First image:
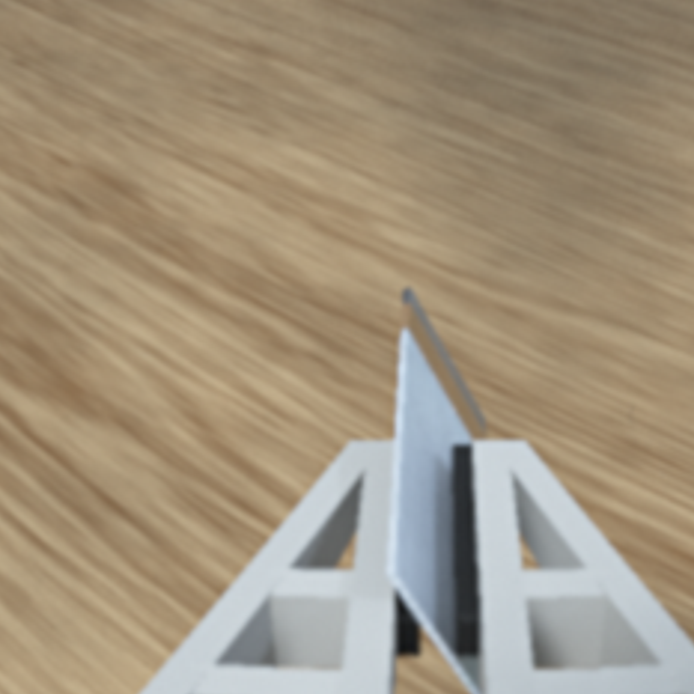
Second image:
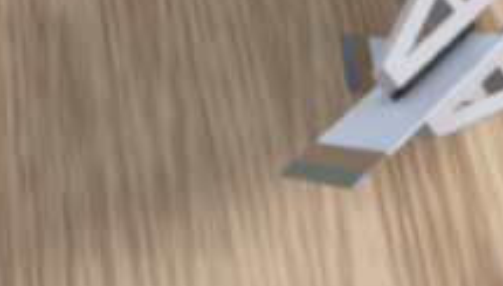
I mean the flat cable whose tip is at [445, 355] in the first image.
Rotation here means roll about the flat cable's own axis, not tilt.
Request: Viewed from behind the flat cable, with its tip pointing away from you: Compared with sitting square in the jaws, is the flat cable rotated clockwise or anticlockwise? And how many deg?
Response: anticlockwise, 26°

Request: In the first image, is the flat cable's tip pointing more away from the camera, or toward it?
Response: away
